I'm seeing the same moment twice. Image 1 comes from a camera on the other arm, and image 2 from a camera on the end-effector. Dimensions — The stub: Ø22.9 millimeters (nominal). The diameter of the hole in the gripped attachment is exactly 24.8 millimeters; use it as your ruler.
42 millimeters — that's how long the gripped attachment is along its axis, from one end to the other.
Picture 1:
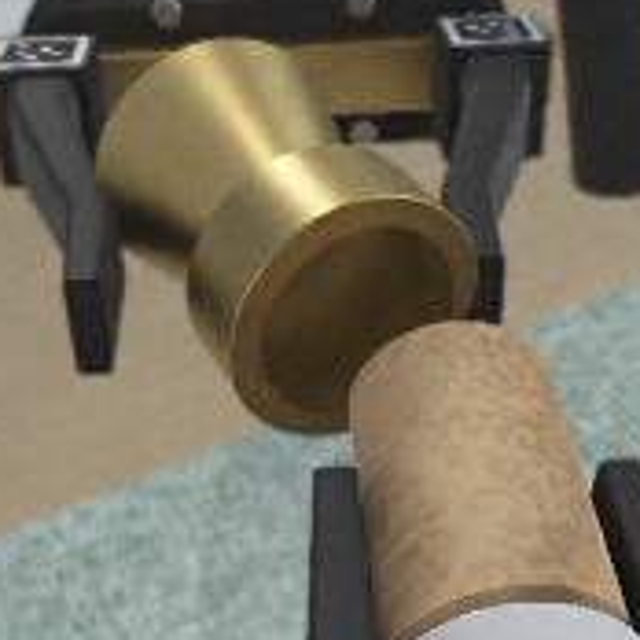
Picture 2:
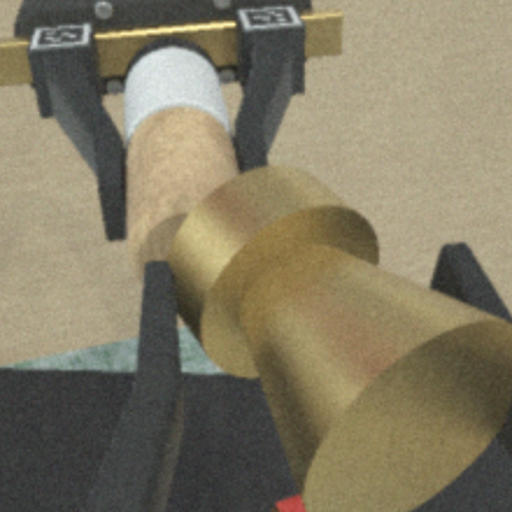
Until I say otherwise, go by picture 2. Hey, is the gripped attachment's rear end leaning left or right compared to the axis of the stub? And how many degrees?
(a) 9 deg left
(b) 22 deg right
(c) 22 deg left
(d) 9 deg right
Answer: b

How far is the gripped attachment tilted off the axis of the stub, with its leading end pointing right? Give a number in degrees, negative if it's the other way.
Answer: -22

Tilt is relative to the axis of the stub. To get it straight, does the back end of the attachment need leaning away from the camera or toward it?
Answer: Toward the camera

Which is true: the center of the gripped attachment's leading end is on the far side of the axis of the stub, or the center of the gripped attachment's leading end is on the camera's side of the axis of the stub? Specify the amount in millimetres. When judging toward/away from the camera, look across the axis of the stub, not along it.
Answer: Camera's side, 3.9 mm

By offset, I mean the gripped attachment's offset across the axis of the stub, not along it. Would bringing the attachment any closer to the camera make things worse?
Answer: Yes

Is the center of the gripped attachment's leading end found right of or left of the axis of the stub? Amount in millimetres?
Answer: Right, 10.1 mm

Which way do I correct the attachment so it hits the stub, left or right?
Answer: left
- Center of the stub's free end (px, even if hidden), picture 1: (447, 391)
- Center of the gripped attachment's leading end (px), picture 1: (359, 324)
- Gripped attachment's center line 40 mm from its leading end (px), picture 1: (224, 171)
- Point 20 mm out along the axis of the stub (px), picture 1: (424, 286)
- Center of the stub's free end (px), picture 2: (192, 257)
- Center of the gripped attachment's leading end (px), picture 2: (251, 251)
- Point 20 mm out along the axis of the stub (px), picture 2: (202, 334)
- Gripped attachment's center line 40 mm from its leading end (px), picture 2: (410, 421)
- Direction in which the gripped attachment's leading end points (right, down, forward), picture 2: [-0.46, -0.52, 0.72]
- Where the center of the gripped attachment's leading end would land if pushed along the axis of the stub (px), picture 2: (246, 229)
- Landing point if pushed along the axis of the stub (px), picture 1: (365, 360)
